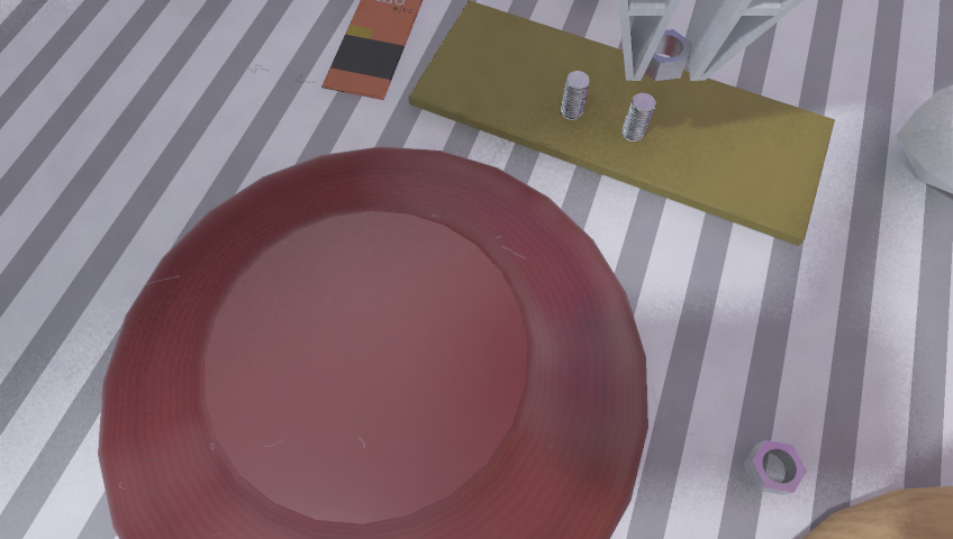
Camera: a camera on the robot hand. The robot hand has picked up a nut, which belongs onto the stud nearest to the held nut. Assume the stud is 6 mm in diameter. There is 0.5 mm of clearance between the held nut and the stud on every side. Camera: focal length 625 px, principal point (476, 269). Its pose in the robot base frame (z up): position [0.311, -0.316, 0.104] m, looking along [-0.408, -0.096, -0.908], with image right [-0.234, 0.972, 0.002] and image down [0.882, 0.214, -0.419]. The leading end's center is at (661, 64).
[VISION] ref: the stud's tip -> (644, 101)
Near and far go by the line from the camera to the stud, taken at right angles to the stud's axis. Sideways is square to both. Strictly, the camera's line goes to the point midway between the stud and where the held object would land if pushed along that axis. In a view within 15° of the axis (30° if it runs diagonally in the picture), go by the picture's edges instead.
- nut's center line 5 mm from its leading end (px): (666, 46)
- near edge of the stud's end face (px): (640, 110)
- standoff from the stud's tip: 17.6 mm
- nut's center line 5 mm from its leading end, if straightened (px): (667, 47)
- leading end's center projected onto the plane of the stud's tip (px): (641, 117)
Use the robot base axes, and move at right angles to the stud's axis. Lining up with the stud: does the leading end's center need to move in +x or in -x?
-x
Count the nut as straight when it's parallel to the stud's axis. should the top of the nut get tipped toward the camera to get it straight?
yes
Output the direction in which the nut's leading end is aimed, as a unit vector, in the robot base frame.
[0.08, 0.04, -1.00]
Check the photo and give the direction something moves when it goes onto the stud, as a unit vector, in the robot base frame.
[0.00, 0.00, -1.00]
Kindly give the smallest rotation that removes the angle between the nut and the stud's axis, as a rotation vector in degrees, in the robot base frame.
[-2, 5, 0]
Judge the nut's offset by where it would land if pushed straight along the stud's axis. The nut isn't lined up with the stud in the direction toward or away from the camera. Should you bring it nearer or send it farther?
Farther
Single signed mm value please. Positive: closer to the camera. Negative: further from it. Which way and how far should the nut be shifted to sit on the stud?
-4.8
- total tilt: 5.3°
